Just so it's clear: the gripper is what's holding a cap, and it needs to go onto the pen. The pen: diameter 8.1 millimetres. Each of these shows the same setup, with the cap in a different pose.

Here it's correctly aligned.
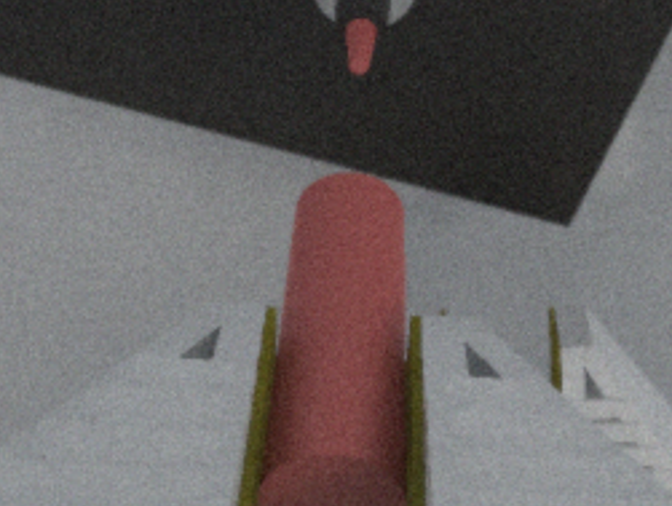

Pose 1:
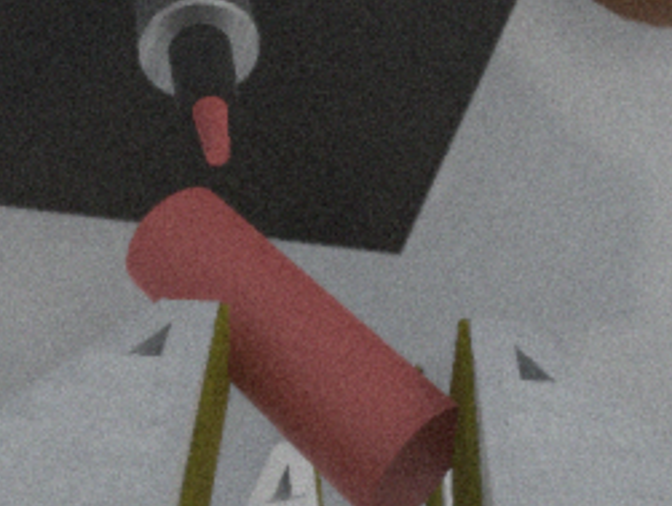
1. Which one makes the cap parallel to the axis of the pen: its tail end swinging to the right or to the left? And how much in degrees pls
31° left

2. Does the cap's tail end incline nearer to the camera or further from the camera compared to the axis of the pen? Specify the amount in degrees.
5° further
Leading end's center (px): [173, 236]
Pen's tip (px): [217, 156]

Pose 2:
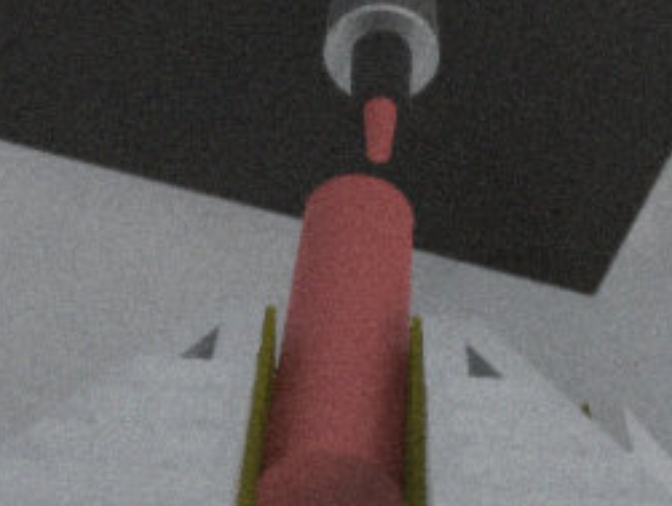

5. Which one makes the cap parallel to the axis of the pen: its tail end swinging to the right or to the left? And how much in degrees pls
2° right

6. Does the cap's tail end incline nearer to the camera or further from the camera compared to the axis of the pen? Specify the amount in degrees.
0°
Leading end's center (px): [358, 217]
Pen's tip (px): [378, 153]

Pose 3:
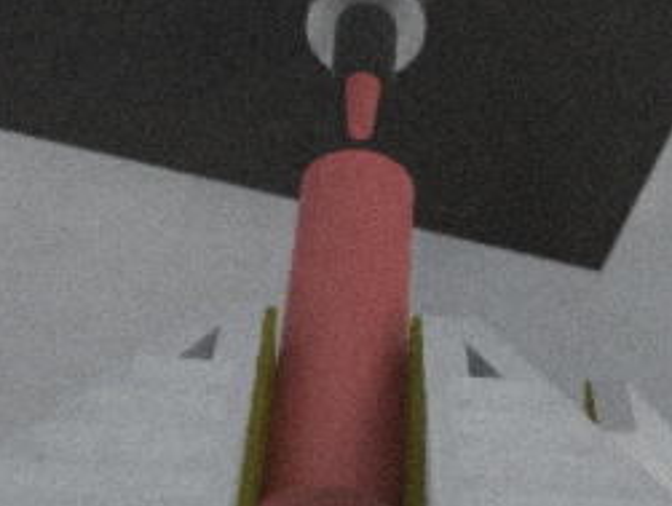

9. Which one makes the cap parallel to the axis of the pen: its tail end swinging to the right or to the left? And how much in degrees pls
1° right

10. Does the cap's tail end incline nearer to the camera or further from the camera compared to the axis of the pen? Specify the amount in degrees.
11° further
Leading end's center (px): [357, 186]
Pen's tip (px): [360, 130]

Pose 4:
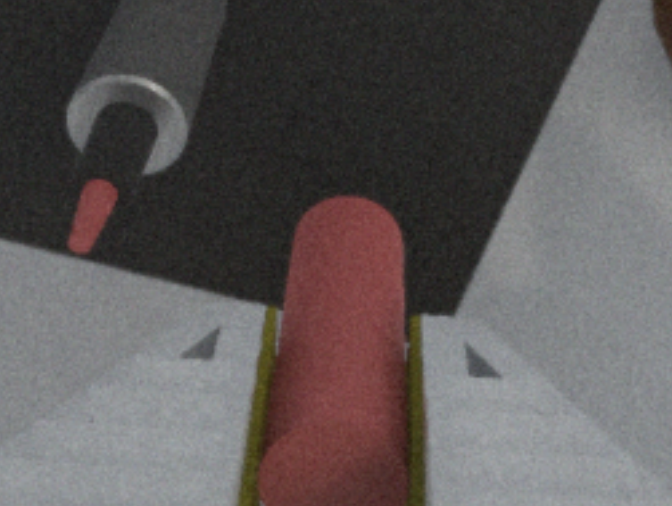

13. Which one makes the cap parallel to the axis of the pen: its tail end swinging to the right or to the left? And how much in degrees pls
2° right

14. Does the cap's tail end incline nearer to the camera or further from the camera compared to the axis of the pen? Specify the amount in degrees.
9° nearer
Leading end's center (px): [348, 242]
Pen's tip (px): [80, 244]

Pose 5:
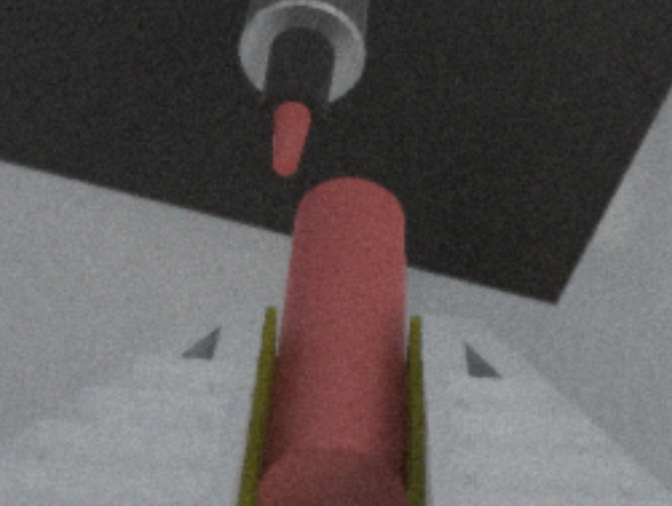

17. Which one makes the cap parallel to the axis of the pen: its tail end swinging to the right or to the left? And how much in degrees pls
0°

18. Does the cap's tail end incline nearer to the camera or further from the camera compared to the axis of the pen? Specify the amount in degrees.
2° nearer
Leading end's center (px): [350, 221]
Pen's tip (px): [285, 165]

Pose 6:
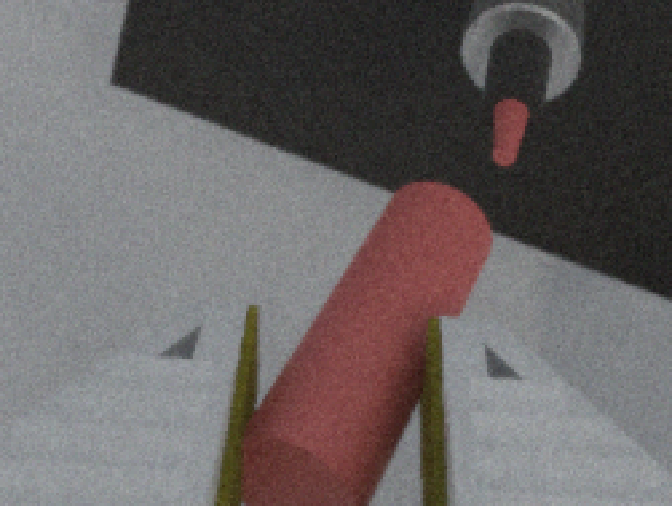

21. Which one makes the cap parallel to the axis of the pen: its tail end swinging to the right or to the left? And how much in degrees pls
11° right
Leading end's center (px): [439, 226]
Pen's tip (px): [504, 157]

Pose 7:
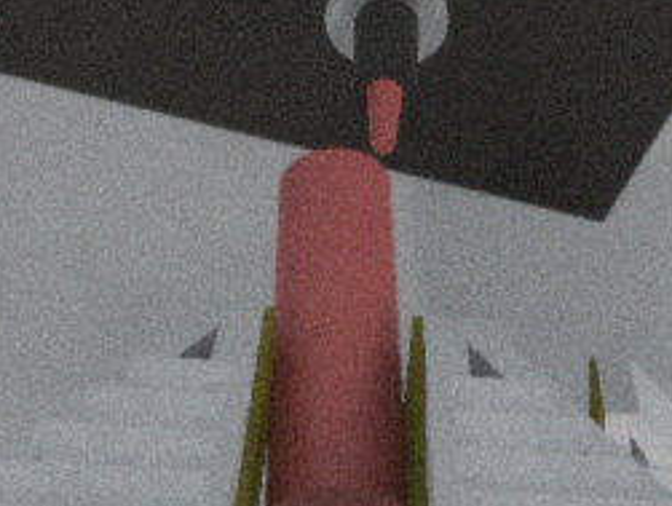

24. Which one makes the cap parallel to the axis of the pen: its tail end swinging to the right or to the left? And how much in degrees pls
4° left

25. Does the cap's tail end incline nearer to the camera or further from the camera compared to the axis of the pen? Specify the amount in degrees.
4° further
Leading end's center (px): [335, 184]
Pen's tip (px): [383, 145]
